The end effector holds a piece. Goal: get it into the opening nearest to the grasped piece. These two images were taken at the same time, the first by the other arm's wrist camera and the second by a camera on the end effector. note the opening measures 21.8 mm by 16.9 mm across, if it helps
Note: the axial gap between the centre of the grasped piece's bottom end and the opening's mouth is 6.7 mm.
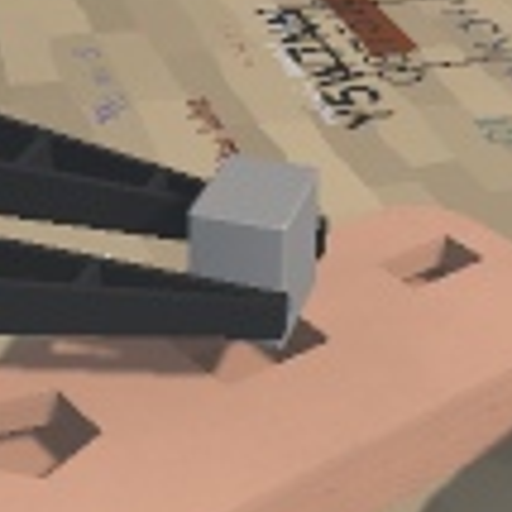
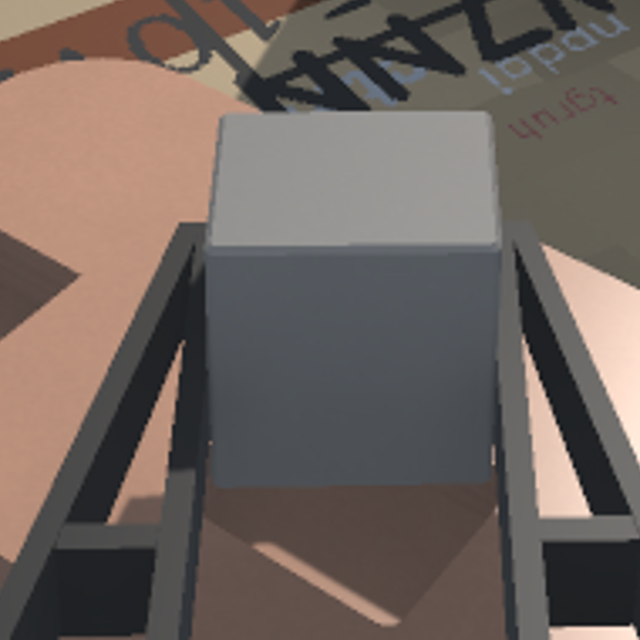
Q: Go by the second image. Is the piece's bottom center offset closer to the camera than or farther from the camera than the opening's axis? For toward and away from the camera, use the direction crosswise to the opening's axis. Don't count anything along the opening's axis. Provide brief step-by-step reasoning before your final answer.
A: The second image: bottom at (353, 409), opening at (342, 485)
The first image: bottom at (253, 308), opening at (248, 338)
Let g be the gap along the axis, d the offset away from the second image's camera, and s the offset to the right in the second image
s ≈ 0.8 mm
In the second image it looks 5.3 mm out along the axis: 0.68 g + 0.73 d = 5.3
In the first image it looks 4.9 mm out along the axis: 0.82 g - 0.16 d - 0.55 s = 4.9
Solving: g = 6.7 mm, d = 1.0 mm
=> Farther
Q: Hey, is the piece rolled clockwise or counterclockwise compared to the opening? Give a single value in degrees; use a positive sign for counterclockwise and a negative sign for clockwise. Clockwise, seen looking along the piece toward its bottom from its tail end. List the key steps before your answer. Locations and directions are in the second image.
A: Across its bottom, its midline runs from (224, 411) to (481, 407)
Matched to the opening, that would run from (253, 354) to (459, 467)
So it's rolled about 36° counterclockwise
=> 36
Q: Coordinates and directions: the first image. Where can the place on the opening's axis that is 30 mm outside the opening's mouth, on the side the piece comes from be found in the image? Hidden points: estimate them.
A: (250, 178)
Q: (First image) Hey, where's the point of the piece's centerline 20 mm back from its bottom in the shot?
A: (255, 200)
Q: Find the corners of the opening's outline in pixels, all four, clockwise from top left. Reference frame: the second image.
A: (160, 491), (298, 358), (521, 478), (392, 632)
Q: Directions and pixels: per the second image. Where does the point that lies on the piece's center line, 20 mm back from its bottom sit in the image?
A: (355, 199)
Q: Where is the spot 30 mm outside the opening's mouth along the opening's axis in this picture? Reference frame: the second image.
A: (344, 171)
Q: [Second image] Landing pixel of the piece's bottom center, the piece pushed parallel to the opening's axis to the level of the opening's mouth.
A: (352, 474)
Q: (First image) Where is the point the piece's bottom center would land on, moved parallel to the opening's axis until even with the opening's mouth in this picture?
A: (253, 342)
